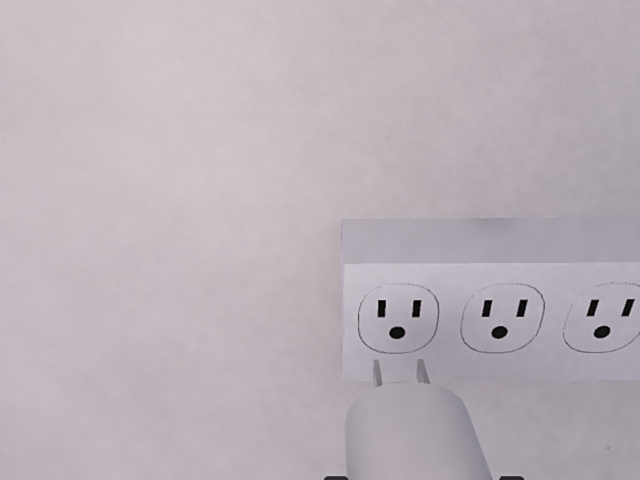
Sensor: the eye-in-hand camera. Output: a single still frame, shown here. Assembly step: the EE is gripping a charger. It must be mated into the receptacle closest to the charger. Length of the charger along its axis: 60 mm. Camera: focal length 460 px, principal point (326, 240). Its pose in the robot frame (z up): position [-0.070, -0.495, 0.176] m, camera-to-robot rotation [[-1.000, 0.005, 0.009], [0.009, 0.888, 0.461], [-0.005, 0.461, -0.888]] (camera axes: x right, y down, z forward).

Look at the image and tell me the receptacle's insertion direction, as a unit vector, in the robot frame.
[0.00, 0.00, -1.00]
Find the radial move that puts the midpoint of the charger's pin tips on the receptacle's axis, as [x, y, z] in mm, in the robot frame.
[-5.7, 5.5, 0.0]
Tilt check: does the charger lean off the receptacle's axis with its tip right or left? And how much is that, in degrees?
Left, 1 degree
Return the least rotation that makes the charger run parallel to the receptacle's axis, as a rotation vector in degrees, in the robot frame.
[-3, 0, 0]
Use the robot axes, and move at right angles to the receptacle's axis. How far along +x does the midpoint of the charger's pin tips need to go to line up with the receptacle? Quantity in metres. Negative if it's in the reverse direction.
-0.006
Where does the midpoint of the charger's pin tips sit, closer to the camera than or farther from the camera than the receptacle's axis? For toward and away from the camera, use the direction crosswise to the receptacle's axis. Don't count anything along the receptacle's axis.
Closer
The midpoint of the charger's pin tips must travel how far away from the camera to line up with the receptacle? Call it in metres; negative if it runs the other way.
0.007
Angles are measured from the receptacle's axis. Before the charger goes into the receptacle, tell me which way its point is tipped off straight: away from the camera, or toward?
Away
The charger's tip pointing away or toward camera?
away
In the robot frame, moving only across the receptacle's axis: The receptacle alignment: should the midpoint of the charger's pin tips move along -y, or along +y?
+y
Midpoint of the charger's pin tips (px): (396, 380)
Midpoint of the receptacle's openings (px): (398, 320)
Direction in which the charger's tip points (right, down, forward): [0.00, -0.42, 0.91]
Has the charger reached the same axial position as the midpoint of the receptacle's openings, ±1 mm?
No
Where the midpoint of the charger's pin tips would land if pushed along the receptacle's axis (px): (383, 308)
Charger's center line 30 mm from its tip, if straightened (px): (413, 473)
